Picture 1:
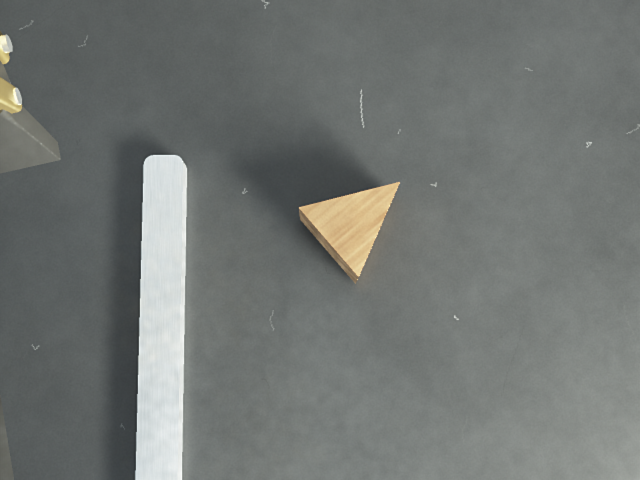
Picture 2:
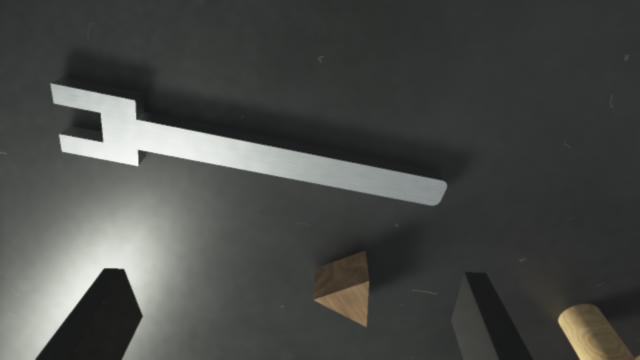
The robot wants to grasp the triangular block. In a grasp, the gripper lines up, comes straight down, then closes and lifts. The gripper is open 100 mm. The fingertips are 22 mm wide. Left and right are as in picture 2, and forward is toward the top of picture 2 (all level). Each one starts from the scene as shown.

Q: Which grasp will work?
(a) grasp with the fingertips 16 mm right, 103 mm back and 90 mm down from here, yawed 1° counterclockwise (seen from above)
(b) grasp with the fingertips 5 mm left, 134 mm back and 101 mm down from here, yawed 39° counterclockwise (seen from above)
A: (a)

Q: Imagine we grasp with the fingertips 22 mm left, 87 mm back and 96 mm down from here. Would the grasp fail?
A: Yes.

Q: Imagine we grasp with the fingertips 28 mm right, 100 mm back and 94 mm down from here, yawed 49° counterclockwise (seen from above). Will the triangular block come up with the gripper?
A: Yes.

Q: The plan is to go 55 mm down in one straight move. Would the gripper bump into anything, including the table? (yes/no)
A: no

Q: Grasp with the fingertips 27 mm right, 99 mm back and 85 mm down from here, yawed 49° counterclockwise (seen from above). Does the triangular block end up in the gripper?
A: Yes.

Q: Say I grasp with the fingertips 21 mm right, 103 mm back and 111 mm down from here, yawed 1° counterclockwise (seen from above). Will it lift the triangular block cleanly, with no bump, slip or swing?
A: No

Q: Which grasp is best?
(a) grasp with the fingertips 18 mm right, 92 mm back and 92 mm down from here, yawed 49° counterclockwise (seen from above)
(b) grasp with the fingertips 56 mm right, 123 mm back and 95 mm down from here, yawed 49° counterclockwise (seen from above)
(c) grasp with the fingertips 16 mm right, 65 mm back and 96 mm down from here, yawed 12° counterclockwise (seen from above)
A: (a)

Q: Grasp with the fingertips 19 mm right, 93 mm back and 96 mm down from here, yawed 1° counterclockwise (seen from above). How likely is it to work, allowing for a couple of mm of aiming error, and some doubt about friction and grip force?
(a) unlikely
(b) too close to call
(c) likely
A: c
